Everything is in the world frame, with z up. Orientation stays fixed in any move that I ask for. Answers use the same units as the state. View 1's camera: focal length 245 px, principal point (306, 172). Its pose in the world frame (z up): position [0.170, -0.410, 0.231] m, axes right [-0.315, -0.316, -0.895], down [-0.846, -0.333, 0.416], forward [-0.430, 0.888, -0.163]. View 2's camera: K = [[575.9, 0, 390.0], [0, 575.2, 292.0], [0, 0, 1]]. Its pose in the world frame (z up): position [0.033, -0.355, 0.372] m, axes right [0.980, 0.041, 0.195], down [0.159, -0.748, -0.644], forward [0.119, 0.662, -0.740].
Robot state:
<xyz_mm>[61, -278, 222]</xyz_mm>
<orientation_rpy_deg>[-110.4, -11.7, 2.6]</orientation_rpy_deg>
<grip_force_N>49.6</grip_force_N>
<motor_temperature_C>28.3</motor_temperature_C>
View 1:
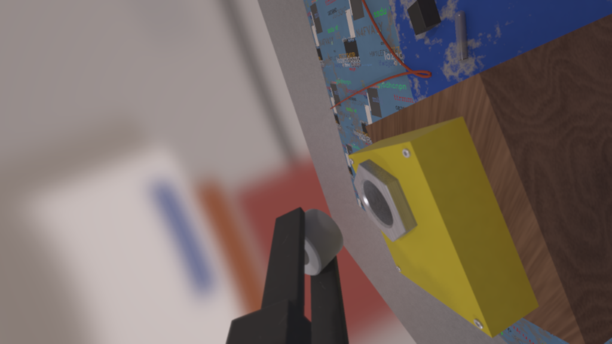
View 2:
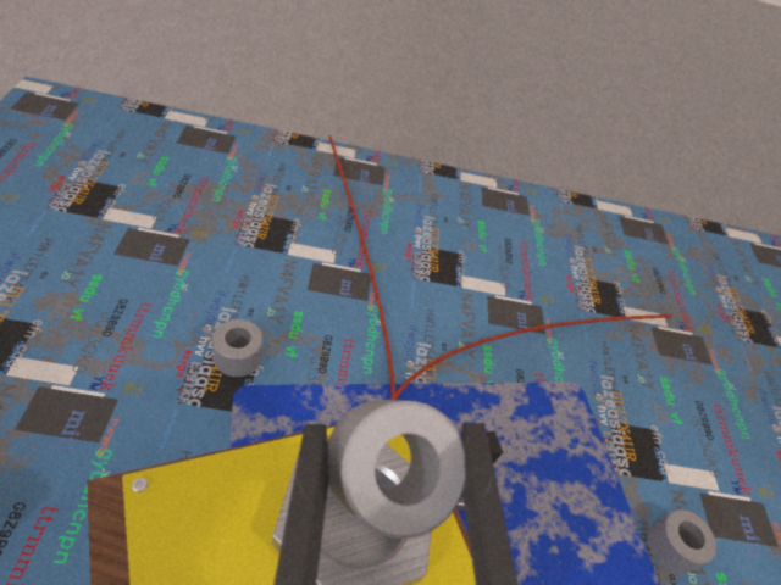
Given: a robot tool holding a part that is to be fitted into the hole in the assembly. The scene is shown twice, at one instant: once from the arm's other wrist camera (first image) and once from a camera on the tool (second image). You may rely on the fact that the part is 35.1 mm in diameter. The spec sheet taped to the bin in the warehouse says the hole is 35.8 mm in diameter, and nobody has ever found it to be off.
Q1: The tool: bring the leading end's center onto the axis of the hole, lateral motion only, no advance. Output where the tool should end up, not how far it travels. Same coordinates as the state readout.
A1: [61, -278, 222]

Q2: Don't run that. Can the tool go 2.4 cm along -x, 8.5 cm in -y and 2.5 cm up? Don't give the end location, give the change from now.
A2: [-24, -85, 25]
